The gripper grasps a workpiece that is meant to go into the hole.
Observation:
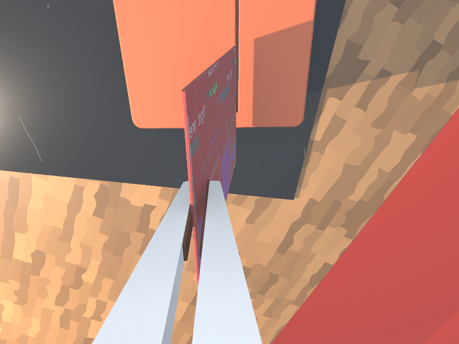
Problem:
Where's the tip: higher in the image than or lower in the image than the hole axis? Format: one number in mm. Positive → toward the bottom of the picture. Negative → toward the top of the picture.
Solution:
24
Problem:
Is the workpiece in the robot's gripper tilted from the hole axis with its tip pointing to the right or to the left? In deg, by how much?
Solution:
right, 7.5°
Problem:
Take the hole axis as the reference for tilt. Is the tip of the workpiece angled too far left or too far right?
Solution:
Too far right
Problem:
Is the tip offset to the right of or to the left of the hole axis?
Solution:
left
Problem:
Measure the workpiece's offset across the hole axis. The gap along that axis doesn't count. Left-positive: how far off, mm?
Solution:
1 mm
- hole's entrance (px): (237, 52)
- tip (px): (235, 108)
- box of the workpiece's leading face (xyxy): [234, 49, 236, 158]
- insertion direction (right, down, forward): [-0.01, -0.46, 0.89]
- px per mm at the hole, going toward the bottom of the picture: 2.4
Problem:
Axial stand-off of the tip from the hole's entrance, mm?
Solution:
Unclear when looking along the axis: about 0 to 16 mm. A look from the side would help.
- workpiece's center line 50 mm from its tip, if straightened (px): (239, 151)
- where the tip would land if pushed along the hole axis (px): (235, 105)
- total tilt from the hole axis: 7.5°
